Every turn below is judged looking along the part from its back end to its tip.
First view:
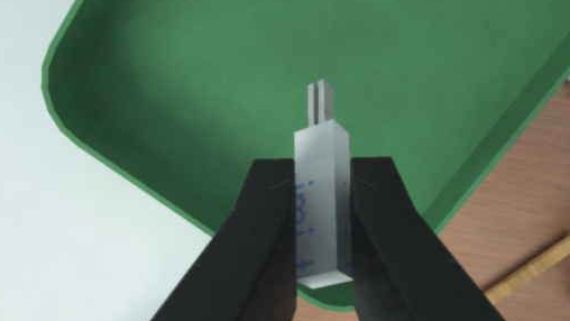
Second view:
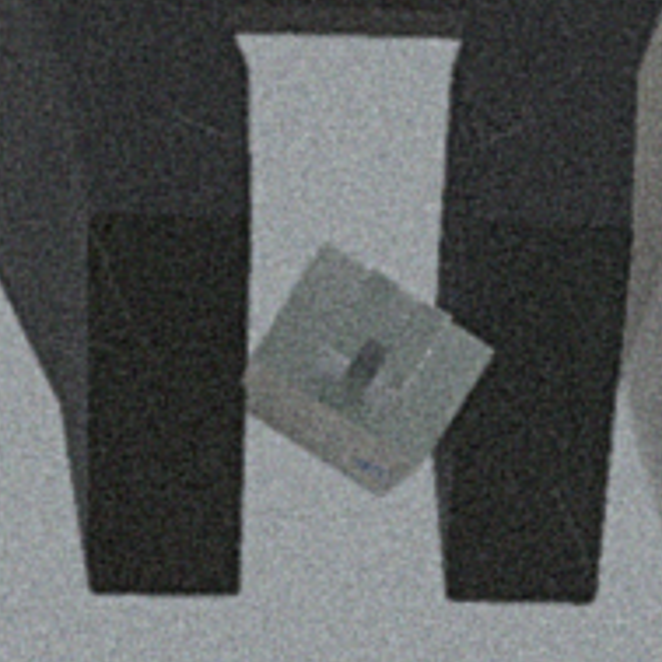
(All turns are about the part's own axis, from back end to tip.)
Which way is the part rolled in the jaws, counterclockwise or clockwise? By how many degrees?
Counterclockwise, 31°

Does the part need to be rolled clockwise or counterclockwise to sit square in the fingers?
Clockwise
